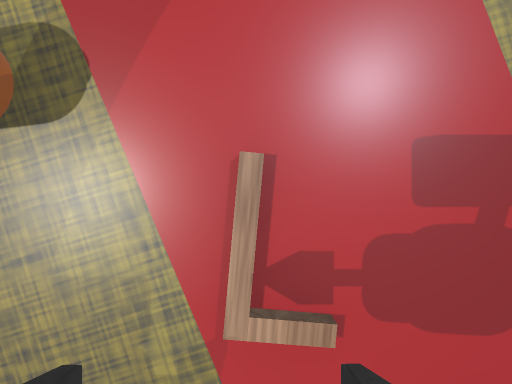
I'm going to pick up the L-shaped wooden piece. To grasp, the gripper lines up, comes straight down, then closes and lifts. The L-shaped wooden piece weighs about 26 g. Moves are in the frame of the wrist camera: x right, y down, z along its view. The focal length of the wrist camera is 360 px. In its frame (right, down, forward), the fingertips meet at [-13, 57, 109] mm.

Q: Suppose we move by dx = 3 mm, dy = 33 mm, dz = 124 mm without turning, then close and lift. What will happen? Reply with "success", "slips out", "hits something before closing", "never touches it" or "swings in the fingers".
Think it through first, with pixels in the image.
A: Open fingertips: [180, 331] and [300, 330]
Their height above the table: 5 mm
Way in: a finger hits the L-shaped wooden piece at [305, 345].
Answer: hits something before closing
